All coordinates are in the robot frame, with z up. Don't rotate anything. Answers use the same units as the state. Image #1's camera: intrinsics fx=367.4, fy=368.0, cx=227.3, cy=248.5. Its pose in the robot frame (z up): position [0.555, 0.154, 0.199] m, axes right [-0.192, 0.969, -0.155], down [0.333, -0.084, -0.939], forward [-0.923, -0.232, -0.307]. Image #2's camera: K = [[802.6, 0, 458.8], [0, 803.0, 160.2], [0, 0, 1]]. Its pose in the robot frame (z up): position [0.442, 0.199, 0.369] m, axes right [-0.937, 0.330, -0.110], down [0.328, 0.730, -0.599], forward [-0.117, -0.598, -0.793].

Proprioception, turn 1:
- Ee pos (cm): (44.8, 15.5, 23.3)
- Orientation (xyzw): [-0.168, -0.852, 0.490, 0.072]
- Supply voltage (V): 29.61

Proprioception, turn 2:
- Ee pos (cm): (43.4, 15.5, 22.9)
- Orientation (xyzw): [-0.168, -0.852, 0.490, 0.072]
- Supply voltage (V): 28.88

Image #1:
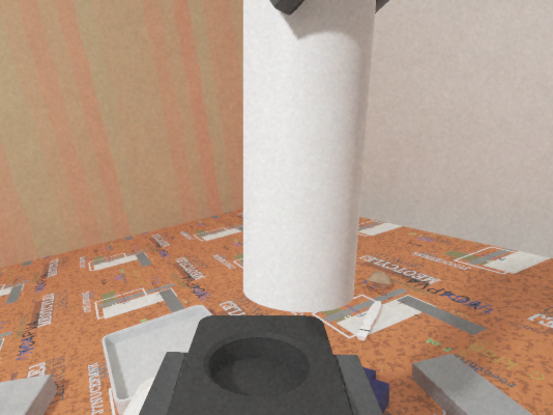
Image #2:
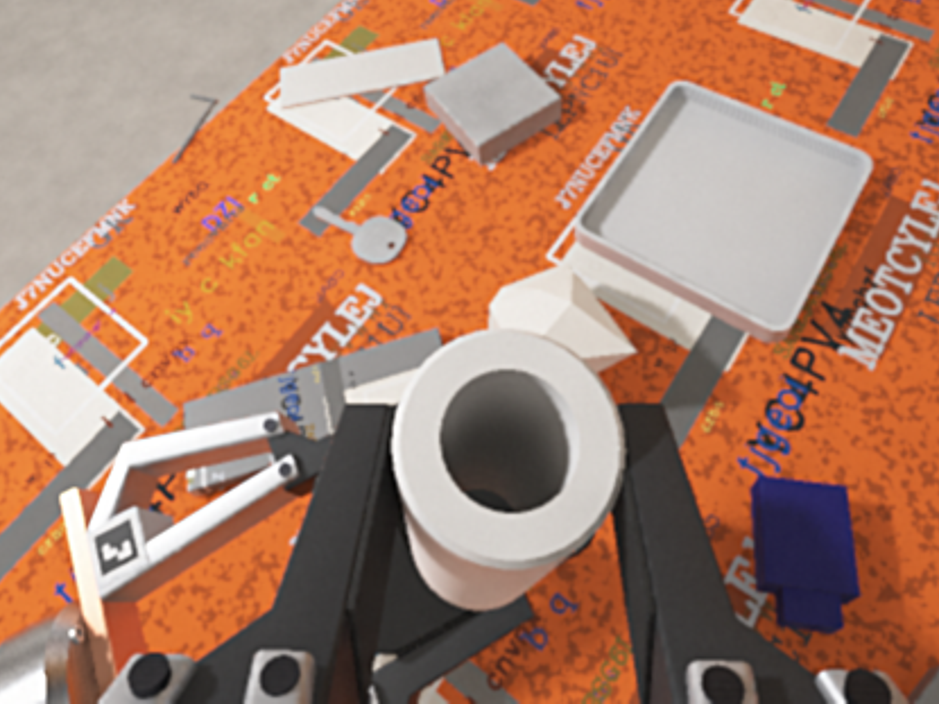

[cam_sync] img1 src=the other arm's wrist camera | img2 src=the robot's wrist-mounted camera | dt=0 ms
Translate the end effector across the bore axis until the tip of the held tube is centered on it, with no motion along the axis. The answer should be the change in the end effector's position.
(0.2, -1.3, 0.1)

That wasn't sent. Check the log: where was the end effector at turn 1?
(44.8, 15.5, 23.3)
